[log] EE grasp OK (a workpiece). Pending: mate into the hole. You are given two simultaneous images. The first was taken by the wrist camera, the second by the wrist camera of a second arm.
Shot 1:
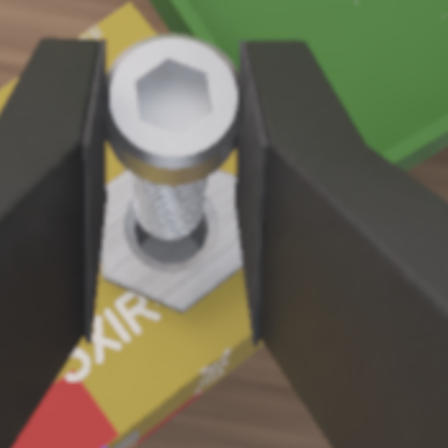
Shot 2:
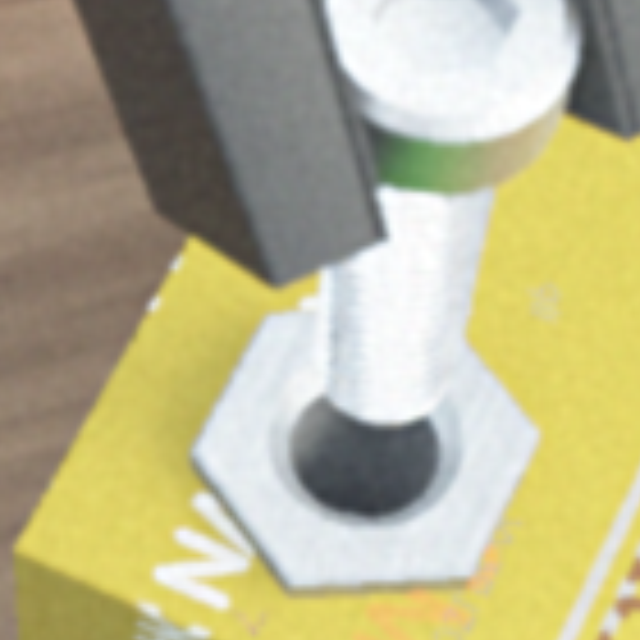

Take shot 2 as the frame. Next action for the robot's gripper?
It's lined up and straight, so guide it straight in.
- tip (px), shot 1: [169, 206]
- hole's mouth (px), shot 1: [171, 225]
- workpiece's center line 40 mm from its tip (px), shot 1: [173, 103]
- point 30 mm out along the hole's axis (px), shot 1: [174, 162]
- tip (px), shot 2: [383, 363]
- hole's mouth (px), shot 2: [366, 439]
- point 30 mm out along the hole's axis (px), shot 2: [404, 228]
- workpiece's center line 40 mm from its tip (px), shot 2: [442, 36]
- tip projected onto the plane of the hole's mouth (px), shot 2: [370, 434]
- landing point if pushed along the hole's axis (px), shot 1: [168, 226]
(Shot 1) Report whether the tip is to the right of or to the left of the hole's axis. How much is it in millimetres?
left, 0.4 mm
